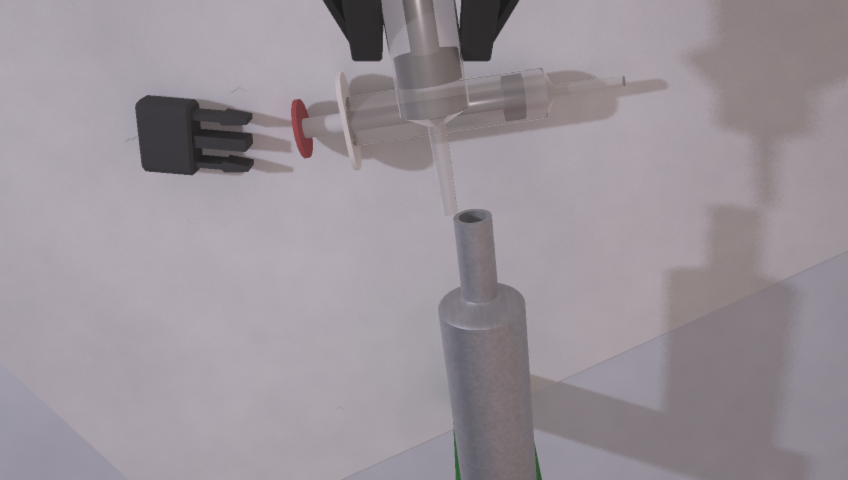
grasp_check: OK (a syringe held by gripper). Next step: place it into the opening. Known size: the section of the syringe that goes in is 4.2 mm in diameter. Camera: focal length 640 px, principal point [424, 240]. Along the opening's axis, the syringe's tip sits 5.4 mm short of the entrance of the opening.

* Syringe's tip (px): [450, 213]
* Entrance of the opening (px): [472, 216]
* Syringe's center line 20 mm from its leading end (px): [437, 129]
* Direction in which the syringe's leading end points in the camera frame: [0.16, 0.91, 0.39]
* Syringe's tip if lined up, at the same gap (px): [470, 196]
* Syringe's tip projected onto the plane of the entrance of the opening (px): [453, 233]

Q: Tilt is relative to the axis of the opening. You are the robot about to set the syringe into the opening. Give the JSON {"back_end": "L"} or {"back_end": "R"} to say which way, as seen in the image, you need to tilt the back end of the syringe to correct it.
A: {"back_end": "R"}

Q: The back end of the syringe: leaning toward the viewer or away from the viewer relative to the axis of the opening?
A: Away

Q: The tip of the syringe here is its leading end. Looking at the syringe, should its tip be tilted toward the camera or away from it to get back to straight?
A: away

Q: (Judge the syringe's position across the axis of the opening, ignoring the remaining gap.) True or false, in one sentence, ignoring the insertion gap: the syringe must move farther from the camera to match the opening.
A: True, it must move farther from the camera.
